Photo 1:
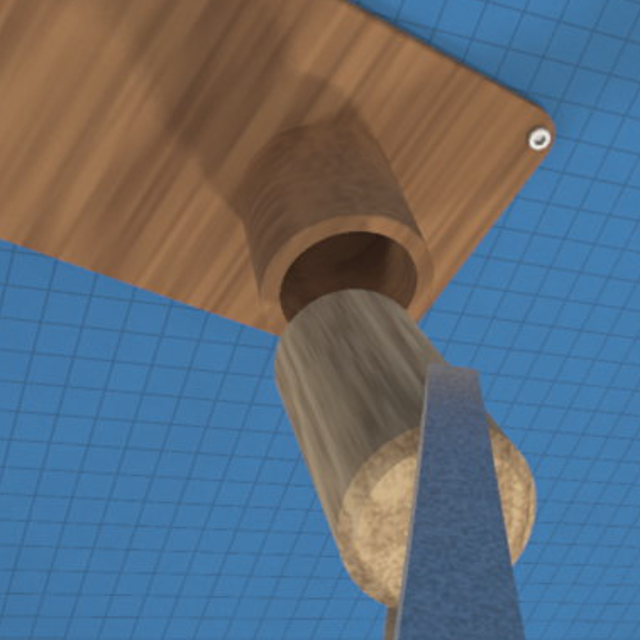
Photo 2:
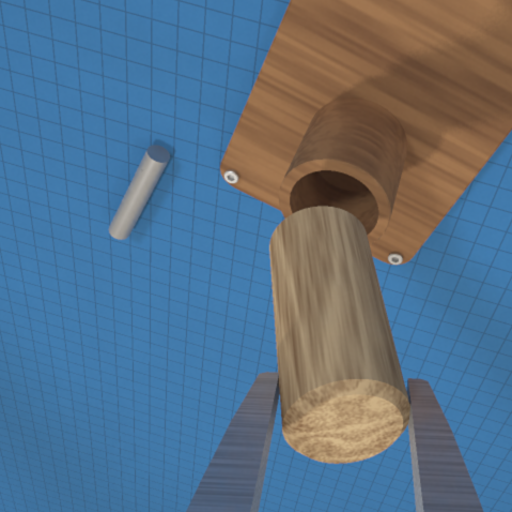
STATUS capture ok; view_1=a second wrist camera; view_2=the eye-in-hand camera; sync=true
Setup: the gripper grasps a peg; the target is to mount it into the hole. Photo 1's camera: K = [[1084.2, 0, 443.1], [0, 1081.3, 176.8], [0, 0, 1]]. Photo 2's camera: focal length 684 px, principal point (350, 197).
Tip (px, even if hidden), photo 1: (347, 357)
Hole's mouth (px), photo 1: (349, 289)
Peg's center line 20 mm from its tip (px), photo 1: (373, 403)
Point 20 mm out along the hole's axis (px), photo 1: (372, 358)
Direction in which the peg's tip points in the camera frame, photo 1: [-0.29, -0.20, 0.94]
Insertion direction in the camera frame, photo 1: [-0.27, -0.52, 0.81]
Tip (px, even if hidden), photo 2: (318, 240)
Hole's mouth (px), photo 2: (333, 208)
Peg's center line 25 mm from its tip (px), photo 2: (329, 309)
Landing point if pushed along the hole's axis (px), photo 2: (334, 195)
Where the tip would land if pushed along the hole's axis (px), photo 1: (326, 288)
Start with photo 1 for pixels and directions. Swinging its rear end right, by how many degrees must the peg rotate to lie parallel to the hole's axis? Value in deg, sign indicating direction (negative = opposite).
-5.6
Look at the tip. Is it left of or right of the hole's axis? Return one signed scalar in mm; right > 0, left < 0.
-4.1
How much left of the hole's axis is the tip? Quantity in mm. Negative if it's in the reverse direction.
+4.1
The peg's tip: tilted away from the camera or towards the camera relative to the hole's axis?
Away
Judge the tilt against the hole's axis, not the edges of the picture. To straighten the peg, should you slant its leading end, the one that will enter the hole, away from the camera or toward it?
toward
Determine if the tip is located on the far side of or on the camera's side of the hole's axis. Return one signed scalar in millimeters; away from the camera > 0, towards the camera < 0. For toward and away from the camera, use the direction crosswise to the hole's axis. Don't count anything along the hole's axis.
-1.9
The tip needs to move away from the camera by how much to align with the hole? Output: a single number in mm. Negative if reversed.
+1.9
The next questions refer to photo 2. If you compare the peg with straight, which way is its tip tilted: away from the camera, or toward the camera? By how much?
Away from the camera, 7.4 degrees
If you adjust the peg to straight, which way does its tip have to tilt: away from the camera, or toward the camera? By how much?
Toward the camera, 7.4 degrees
